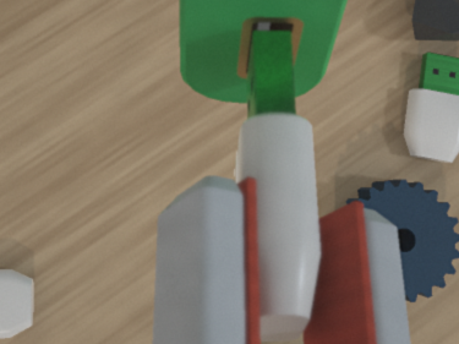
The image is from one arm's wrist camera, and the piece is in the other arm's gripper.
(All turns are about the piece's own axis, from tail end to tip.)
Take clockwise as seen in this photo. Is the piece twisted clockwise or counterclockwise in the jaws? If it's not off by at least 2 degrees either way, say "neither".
Counterclockwise
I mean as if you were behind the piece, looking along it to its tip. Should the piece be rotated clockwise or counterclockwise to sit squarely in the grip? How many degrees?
27 degrees clockwise
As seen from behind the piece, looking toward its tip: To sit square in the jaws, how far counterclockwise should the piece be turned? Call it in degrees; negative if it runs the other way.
-27
